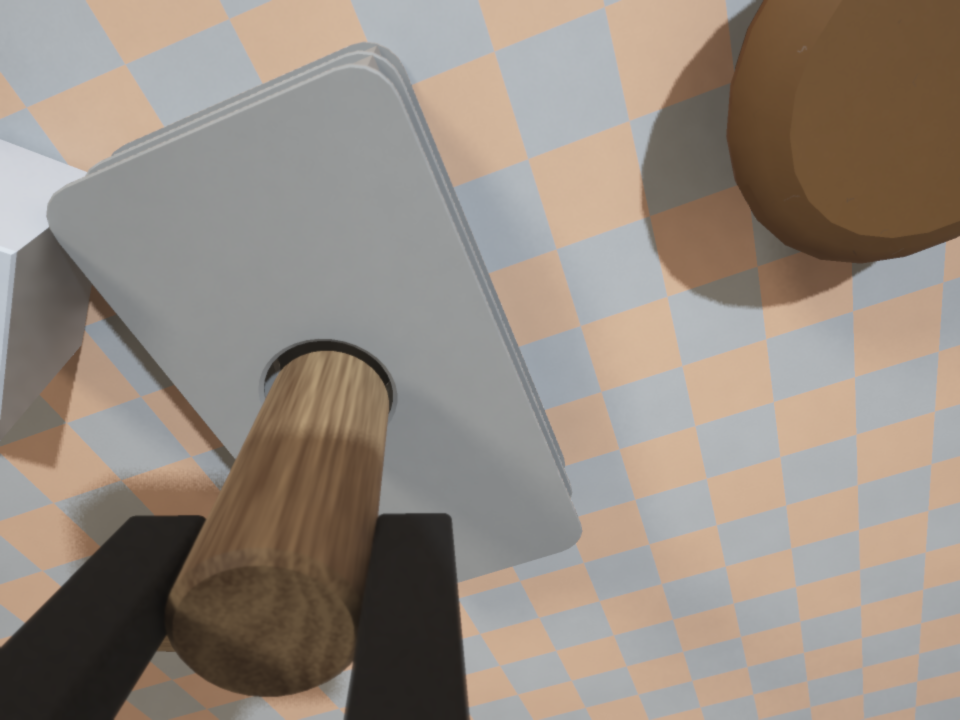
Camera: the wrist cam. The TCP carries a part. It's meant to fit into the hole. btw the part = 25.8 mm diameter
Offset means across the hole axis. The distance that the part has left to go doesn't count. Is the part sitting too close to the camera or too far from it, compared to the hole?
Too close

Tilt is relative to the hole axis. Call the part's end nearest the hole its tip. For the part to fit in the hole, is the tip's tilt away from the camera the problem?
Yes
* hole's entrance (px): [328, 396]
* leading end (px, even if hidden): [331, 401]
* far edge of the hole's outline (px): [318, 443]
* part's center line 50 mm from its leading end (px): [287, 554]
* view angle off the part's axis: 28°
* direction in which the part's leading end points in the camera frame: [-0.08, -0.40, 0.91]
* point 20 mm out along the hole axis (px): [316, 452]
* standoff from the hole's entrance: 9.3 mm
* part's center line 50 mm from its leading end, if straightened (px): [290, 593]
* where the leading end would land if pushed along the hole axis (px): [336, 377]
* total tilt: 10°
